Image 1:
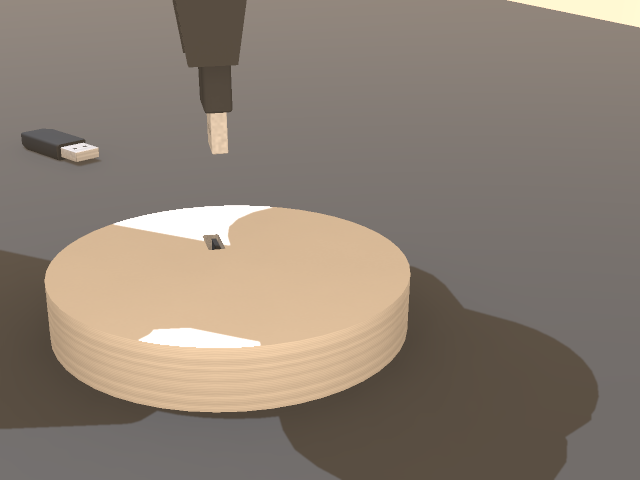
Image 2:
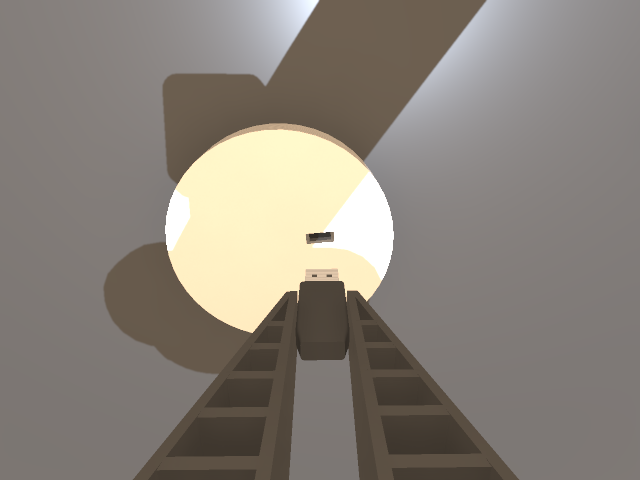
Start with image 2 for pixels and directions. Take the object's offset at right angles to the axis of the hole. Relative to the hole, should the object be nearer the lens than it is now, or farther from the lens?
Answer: Nearer

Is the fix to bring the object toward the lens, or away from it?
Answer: Toward the lens, 1.9 mm.

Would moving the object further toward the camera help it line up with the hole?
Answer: Yes

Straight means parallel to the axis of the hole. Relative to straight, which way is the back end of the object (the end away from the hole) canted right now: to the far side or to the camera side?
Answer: Camera side

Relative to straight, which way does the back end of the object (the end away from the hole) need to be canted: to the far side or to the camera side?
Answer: Far side

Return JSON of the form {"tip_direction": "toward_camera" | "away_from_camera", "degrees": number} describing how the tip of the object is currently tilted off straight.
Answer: {"tip_direction": "away_from_camera", "degrees": 2}

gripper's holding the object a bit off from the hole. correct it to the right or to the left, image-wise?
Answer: to the right

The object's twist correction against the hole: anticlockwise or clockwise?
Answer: The twist correction is anticlockwise.

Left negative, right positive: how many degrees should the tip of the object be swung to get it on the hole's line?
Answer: -2°

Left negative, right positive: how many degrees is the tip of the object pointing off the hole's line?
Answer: 2°
